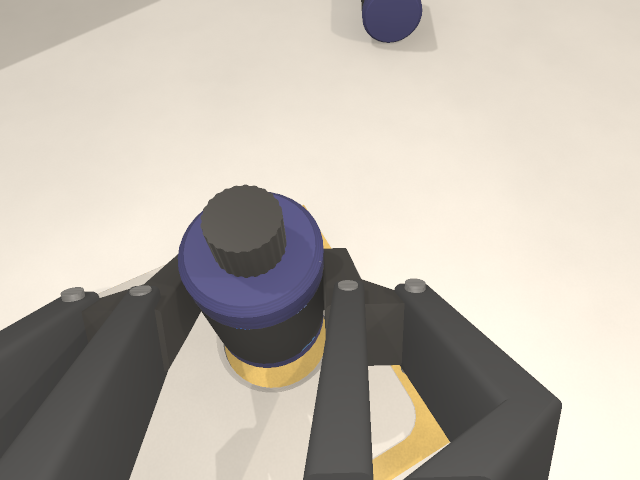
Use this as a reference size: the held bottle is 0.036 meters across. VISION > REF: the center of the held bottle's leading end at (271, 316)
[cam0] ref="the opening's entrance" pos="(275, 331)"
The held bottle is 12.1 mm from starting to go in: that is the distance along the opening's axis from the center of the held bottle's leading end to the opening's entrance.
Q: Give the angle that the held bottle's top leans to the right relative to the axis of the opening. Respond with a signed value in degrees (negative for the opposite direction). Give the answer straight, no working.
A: 0
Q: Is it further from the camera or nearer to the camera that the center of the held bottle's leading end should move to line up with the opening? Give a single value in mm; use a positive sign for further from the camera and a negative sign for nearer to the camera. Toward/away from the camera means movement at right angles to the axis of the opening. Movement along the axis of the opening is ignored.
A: -1
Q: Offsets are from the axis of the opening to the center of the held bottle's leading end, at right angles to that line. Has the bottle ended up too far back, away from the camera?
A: Yes
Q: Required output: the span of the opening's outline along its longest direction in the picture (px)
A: 107 px
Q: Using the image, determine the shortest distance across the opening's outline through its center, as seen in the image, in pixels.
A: 100 px
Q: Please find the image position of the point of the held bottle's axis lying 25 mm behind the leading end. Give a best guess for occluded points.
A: (262, 286)
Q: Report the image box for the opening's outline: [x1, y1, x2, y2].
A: [222, 283, 327, 386]
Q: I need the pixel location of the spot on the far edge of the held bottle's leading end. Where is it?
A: (259, 277)
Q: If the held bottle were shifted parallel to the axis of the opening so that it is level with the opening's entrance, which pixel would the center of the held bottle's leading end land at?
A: (275, 328)
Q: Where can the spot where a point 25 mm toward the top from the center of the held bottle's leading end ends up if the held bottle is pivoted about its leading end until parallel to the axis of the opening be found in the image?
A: (262, 286)
